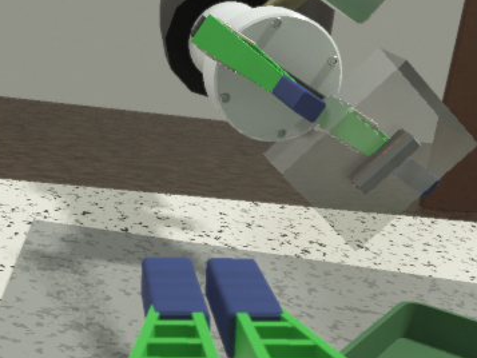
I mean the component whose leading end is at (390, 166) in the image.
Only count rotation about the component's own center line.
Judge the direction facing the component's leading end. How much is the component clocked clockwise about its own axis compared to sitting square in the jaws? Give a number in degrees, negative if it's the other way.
13

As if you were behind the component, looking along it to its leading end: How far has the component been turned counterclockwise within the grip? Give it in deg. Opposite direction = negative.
13

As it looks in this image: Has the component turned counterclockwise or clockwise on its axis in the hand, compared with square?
Clockwise

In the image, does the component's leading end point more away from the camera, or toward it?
Toward

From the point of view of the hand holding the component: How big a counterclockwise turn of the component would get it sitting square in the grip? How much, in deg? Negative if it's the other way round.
-13
